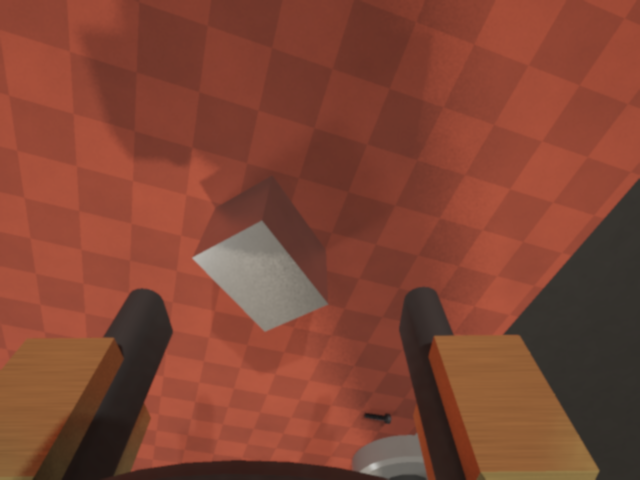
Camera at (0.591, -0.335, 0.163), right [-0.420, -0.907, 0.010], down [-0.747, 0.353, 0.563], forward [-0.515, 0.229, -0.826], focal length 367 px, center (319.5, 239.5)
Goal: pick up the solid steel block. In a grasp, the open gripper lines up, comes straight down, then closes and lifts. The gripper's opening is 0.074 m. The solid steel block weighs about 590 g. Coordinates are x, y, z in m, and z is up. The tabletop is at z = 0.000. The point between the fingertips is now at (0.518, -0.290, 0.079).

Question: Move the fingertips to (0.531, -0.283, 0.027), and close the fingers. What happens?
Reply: It slips out as the fingers close.

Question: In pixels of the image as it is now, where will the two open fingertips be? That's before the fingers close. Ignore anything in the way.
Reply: (177, 209) and (351, 208)
